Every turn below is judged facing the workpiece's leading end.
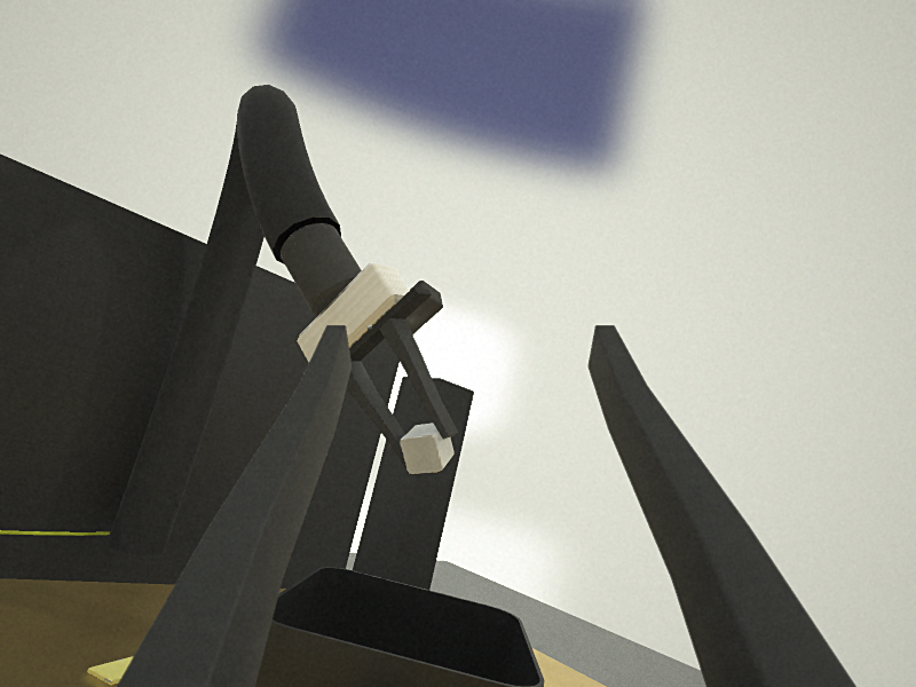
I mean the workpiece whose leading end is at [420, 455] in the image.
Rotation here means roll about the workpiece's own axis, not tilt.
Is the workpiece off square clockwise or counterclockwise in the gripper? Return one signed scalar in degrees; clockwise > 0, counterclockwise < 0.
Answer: 28.0

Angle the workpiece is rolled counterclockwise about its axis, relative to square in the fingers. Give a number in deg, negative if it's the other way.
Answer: -28.0
